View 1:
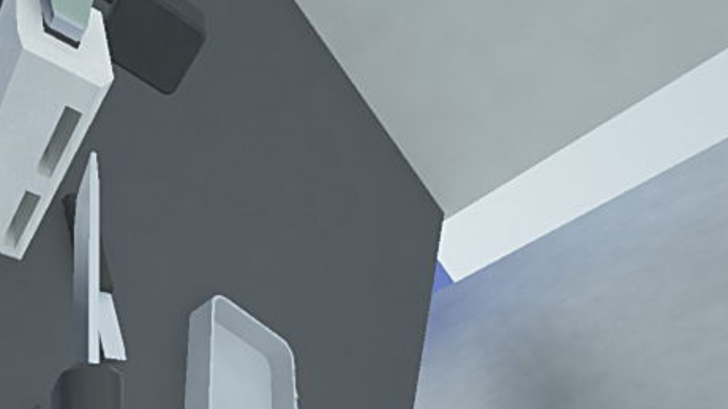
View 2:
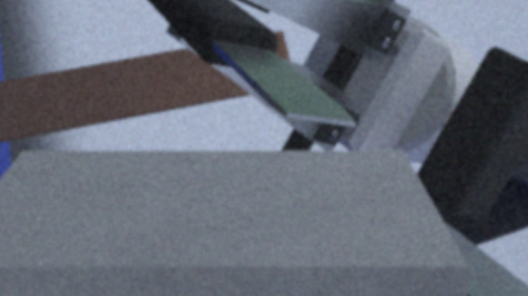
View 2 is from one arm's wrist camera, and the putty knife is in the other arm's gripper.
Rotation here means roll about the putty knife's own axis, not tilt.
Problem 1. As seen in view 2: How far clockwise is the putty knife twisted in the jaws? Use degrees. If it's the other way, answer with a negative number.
-14.2

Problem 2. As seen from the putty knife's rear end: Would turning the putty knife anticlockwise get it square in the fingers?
yes

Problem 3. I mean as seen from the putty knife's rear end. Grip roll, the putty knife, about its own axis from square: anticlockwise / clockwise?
clockwise

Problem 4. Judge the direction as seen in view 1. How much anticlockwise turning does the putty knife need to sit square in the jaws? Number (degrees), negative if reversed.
14.2
